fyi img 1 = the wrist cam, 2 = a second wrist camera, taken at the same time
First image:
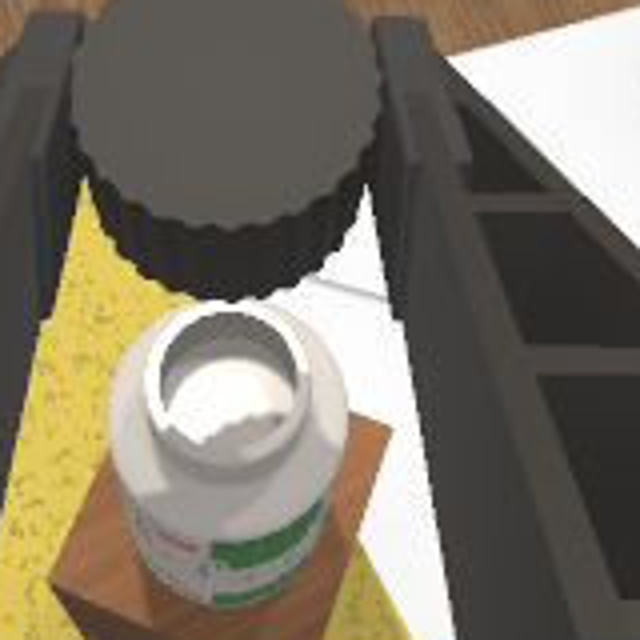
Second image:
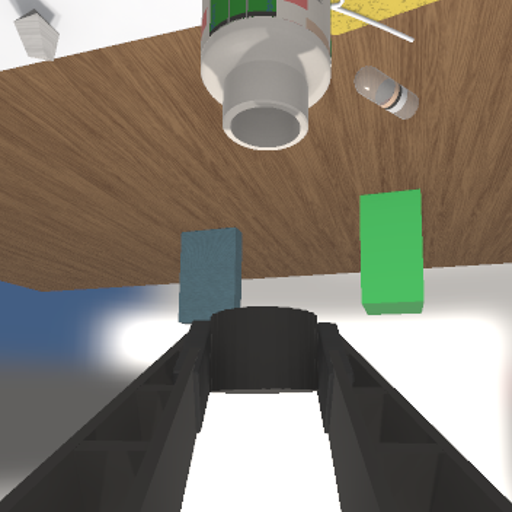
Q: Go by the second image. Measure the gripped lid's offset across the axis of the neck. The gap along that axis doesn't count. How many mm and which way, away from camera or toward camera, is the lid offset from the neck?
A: 6.7 mm away from the camera.
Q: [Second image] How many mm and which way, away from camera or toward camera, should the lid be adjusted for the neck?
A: 6.7 mm toward the camera.
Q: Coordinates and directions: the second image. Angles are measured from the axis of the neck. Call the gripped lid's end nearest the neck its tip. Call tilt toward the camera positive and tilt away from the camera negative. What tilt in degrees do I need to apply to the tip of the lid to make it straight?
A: +2.9°
